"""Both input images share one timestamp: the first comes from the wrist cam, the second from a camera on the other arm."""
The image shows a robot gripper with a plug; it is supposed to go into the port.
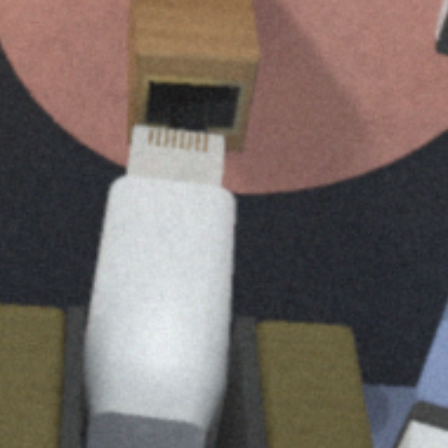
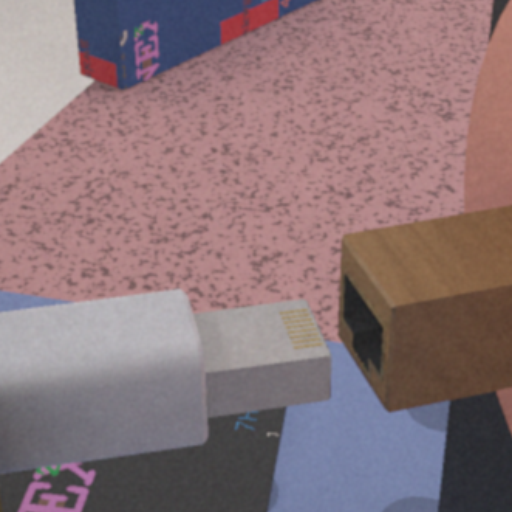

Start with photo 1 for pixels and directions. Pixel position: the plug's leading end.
(176, 150)
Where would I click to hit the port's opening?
(191, 104)
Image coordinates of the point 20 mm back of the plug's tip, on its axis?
(165, 252)
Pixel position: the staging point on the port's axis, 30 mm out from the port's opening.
(201, 259)
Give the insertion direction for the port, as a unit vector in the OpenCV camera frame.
[0.04, -0.67, 0.74]
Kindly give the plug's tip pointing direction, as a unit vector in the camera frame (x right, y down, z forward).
[0.13, -0.67, 0.73]
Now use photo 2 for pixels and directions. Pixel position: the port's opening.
(362, 322)
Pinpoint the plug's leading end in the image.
(318, 348)
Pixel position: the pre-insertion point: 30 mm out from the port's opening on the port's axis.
(114, 369)
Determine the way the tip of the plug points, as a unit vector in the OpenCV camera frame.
[0.99, -0.12, 0.11]
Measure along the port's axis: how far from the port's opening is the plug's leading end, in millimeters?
4.8 mm
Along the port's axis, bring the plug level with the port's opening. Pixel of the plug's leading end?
(355, 341)
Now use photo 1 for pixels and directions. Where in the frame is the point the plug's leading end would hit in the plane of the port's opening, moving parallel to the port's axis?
(175, 128)
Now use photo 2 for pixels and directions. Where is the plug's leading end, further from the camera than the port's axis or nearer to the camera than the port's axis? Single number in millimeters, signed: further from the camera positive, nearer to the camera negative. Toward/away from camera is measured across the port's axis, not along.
+3.8
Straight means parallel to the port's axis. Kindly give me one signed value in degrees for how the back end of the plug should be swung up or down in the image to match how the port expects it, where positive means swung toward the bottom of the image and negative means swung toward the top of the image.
+3°
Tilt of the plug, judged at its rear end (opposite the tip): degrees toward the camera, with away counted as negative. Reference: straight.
-4°
